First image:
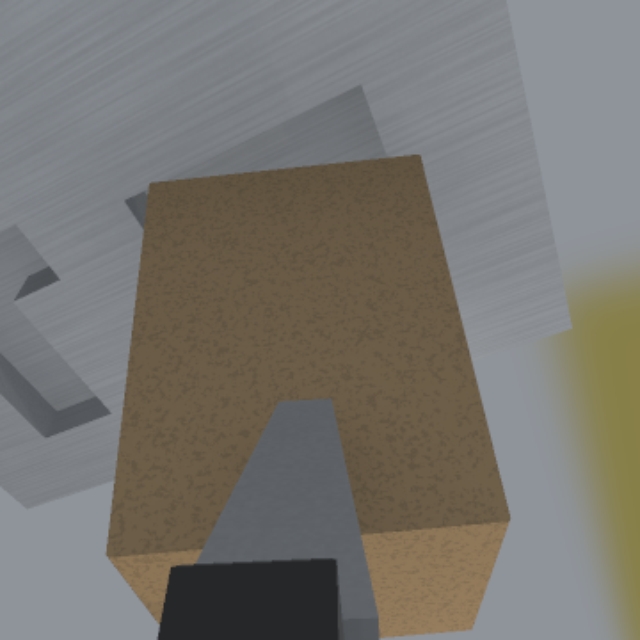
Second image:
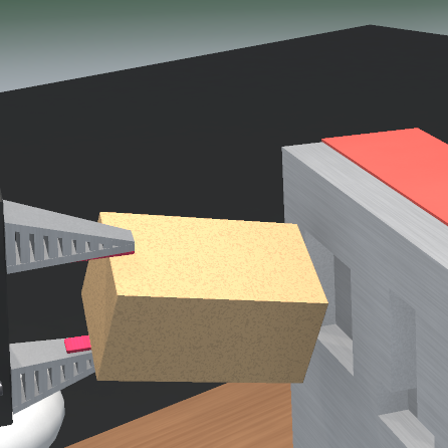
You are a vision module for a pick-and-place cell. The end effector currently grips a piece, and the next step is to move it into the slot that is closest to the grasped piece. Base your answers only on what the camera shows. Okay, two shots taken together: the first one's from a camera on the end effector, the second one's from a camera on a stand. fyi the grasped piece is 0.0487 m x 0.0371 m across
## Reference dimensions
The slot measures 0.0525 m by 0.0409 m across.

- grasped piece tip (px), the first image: [294, 254]
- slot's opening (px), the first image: [282, 238]
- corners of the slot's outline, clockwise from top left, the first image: [124, 200], [361, 83], [429, 273], [224, 351]
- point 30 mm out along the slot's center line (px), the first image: [272, 317]
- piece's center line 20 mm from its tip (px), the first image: [299, 324]
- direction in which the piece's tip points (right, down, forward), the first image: [-0.06, -0.85, 0.53]
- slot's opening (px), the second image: [328, 300]
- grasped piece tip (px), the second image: [300, 302]
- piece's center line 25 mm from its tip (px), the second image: [236, 299]
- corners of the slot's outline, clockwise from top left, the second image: [304, 229], [350, 269], [353, 376], [308, 328]
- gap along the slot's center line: 9.8 mm
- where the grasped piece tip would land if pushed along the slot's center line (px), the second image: [325, 298]
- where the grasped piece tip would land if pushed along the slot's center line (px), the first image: [296, 230]
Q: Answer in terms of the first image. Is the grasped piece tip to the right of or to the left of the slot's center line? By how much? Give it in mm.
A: 2.9 mm right
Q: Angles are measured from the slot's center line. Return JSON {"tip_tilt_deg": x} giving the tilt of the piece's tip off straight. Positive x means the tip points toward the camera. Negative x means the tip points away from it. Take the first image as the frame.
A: {"tip_tilt_deg": 9}
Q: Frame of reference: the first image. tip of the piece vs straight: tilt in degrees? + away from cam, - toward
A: -9°
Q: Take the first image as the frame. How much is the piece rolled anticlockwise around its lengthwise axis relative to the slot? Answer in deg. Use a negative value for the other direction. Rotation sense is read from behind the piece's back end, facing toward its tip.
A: -20
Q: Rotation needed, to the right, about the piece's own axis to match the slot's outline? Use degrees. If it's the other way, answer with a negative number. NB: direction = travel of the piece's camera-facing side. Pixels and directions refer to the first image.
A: -20
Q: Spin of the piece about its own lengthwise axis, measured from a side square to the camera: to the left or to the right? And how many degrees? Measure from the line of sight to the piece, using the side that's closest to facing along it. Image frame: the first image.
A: 3 deg left
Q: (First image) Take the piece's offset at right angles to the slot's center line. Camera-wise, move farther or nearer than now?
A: Farther
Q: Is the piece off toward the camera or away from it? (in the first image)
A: toward
